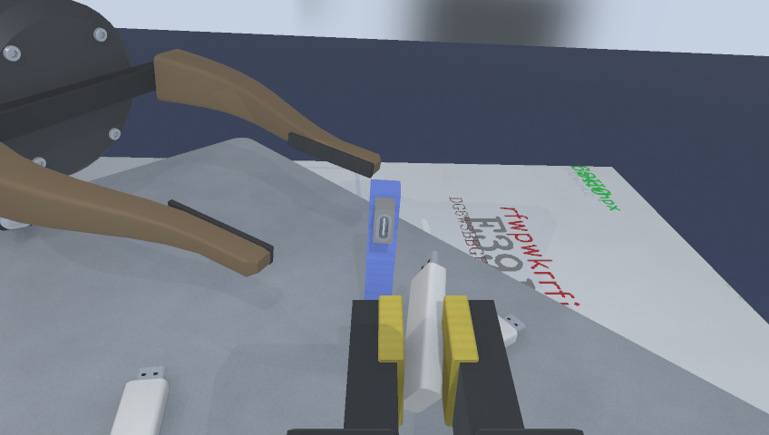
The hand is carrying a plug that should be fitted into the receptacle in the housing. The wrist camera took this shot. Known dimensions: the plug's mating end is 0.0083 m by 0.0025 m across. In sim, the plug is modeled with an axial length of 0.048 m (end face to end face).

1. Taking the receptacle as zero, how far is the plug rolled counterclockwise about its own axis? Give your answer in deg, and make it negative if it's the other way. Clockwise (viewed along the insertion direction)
-27
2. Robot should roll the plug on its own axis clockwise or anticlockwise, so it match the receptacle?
anticlockwise
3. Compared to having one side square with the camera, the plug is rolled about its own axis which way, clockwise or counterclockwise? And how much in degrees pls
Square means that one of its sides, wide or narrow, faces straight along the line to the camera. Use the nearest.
30° clockwise
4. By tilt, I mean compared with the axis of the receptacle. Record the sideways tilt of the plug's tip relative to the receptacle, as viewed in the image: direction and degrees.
Right, 7°
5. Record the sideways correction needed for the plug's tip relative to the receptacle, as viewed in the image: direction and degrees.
Left, 7°
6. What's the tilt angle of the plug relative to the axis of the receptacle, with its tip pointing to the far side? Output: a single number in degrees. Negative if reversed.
-11
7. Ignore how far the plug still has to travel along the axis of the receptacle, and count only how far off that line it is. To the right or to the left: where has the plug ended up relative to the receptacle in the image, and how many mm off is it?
To the right, 14.1 mm
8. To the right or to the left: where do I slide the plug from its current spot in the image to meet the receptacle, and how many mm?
To the left, 14.1 mm
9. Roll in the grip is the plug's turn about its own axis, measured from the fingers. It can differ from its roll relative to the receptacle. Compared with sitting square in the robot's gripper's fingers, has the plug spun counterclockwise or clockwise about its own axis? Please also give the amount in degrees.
29° clockwise
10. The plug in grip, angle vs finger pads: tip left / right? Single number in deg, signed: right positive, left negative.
6
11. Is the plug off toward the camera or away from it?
away
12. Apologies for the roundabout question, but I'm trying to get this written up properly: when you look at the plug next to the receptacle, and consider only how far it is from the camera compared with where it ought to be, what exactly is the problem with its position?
It's too far from the camera
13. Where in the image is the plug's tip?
(429, 258)
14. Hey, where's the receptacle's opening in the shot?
(383, 227)
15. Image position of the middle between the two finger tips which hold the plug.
(421, 329)
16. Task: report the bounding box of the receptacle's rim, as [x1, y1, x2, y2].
[378, 216, 388, 238]
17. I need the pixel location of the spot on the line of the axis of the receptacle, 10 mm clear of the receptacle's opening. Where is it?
(383, 245)
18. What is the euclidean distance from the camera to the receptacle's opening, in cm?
17.1 cm
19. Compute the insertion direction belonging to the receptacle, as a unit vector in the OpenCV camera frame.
[0.01, -0.53, 0.85]
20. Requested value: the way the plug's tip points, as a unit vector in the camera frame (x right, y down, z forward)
[0.11, -0.68, 0.72]
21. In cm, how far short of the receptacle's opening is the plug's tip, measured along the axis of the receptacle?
0.95 cm
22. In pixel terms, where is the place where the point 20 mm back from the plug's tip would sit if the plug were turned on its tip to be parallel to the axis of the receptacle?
(434, 300)
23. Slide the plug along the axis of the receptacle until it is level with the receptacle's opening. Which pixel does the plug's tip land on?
(427, 241)
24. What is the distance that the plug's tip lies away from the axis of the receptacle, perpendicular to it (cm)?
1.53
